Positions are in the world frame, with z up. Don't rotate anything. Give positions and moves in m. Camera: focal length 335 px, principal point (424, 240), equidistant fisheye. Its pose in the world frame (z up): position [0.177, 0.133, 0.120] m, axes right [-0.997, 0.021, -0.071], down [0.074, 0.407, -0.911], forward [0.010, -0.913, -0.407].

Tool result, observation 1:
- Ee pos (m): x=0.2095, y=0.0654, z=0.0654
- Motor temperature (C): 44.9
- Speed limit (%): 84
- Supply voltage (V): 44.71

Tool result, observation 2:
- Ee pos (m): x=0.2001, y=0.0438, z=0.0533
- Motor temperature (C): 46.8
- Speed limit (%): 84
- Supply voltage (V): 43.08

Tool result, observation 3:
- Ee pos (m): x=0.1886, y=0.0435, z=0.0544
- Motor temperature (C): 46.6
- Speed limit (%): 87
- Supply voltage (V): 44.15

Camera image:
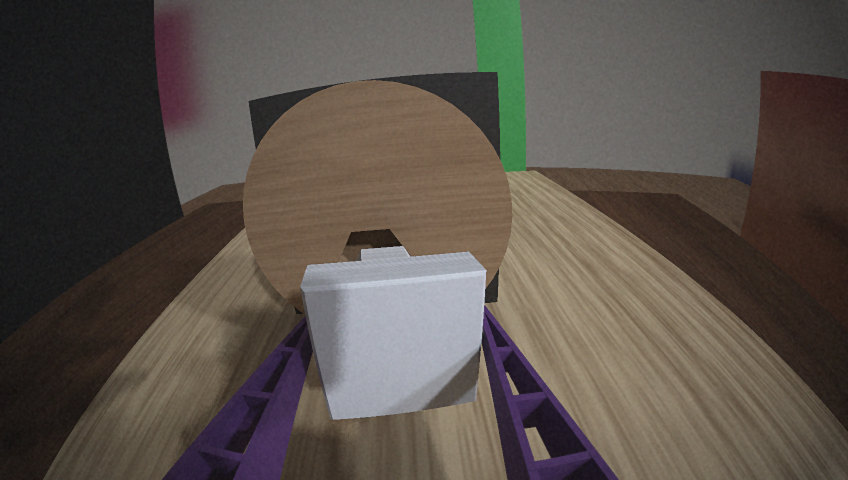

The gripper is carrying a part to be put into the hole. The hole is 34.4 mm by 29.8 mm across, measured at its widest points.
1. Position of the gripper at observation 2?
x=0.2001, y=0.0438, z=0.0533
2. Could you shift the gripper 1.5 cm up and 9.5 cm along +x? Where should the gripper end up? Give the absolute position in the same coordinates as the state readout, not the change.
x=0.2836, y=0.0435, z=0.0694
